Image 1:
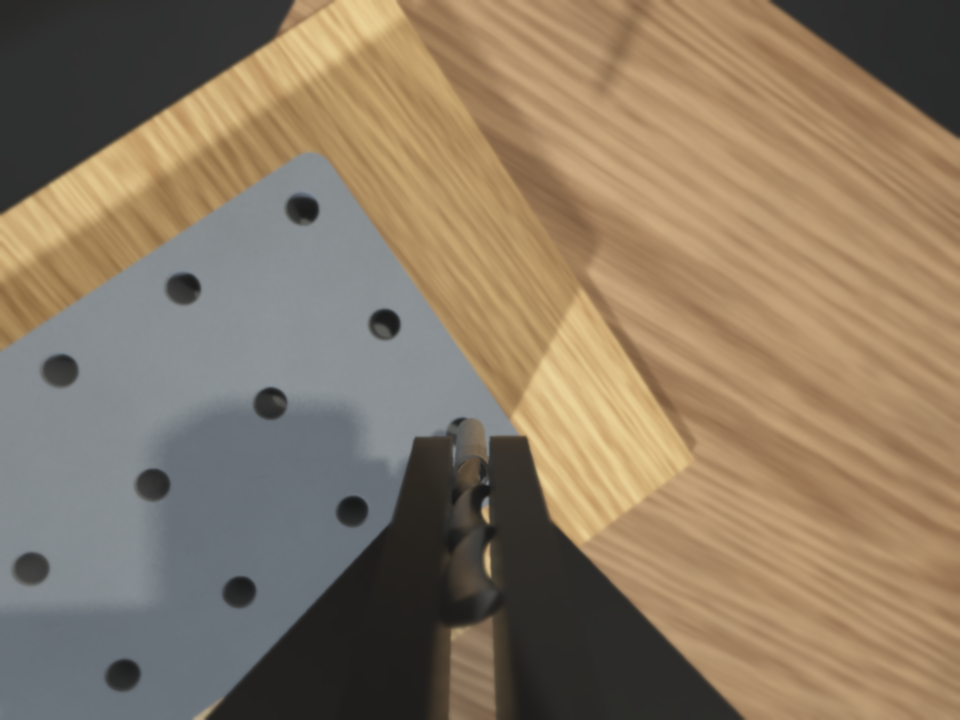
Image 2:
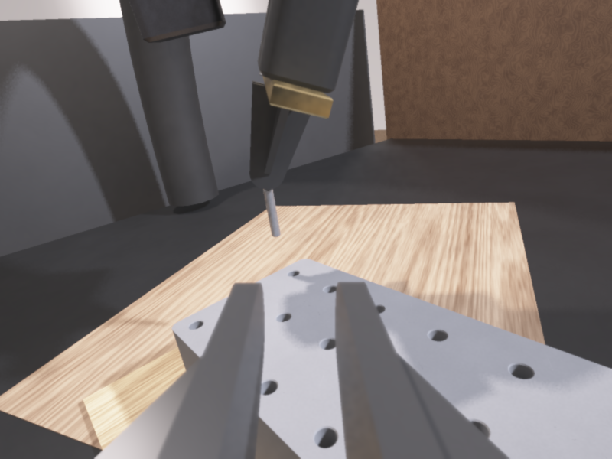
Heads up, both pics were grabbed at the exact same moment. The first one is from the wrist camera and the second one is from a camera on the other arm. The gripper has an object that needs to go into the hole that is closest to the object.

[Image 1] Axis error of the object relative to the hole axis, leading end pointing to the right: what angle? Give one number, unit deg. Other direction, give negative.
6.0

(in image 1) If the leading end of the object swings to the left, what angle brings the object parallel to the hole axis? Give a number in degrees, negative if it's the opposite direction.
6.0

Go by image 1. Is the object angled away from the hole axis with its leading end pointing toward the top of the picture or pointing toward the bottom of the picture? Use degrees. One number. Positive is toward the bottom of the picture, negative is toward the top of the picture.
-0.8

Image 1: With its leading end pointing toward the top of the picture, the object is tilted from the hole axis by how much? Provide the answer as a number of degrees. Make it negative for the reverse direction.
0.8

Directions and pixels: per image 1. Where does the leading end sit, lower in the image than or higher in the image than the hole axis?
Higher

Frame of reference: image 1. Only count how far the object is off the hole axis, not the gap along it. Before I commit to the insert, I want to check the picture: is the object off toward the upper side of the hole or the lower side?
It's off toward the upper side in the picture.

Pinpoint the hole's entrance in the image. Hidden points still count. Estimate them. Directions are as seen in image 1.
(462, 432)

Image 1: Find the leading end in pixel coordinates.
(471, 430)

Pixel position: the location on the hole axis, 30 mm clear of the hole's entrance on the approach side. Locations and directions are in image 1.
(478, 467)

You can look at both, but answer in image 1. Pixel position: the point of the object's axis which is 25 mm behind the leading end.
(471, 469)

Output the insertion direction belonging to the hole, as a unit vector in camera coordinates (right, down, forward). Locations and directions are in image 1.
[-0.12, -0.06, 0.99]

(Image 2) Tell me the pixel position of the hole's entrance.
(293, 273)

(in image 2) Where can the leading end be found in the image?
(276, 235)

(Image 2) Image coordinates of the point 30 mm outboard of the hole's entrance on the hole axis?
(284, 224)

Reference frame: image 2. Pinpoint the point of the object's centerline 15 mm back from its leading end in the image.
(271, 210)

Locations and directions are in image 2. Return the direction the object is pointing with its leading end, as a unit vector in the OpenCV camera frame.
[0.13, 0.89, 0.45]

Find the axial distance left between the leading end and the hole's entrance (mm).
24.5

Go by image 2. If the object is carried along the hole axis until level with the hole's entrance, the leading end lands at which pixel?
(284, 275)

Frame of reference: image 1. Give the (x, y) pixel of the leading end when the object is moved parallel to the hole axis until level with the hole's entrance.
(459, 409)

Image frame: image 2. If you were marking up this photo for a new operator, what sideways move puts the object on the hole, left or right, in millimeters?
Right, 5.3 mm

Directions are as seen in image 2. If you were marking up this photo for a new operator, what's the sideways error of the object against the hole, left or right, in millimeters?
Left, 5.3 mm

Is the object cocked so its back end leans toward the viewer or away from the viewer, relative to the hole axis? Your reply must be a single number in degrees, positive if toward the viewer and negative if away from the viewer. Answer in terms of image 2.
6.0

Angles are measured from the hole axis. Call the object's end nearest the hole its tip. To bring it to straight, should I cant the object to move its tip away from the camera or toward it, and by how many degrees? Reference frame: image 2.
Tip toward the camera, 6.0°
